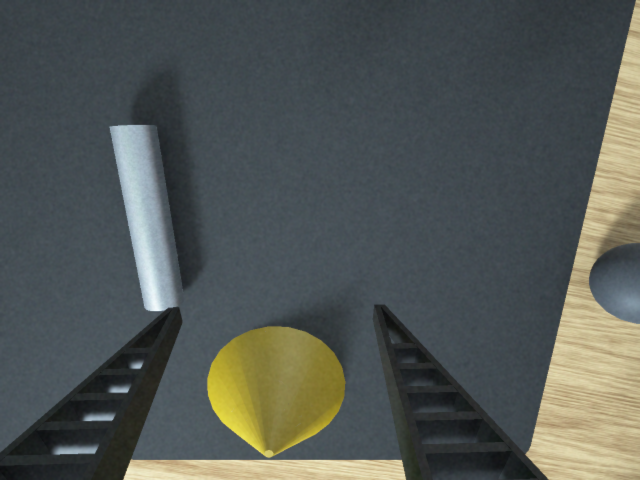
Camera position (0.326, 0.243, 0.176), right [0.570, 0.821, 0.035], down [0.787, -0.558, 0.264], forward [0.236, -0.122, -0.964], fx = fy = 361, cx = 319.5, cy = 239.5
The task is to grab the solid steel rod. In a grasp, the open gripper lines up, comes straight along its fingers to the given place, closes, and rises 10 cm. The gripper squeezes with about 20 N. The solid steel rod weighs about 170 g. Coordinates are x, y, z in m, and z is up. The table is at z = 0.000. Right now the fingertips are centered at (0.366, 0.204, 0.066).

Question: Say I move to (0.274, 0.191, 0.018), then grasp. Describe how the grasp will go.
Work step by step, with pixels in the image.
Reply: Open fingertips: (46, 108) and (206, 109)
Their height above the table: 0.018 m
Way in: clear.
Between the pads: nothing. They close 0.003 m to the side of it.
Answer: The fingers miss it, and close on air.

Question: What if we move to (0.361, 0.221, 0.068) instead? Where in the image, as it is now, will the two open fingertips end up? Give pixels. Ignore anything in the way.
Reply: (209, 277) and (410, 275)

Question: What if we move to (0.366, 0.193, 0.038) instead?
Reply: (183, 297) and (339, 295)

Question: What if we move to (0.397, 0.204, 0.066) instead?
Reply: (239, 379) and (419, 375)

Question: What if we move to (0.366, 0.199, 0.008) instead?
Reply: (213, 264) and (344, 263)

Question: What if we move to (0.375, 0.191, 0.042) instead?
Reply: (191, 320) and (349, 317)

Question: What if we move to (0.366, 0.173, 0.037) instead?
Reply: (146, 322) and (300, 319)

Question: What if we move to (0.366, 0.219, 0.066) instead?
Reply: (218, 289) and (413, 286)

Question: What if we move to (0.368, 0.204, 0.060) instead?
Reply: (189, 311) and (373, 308)
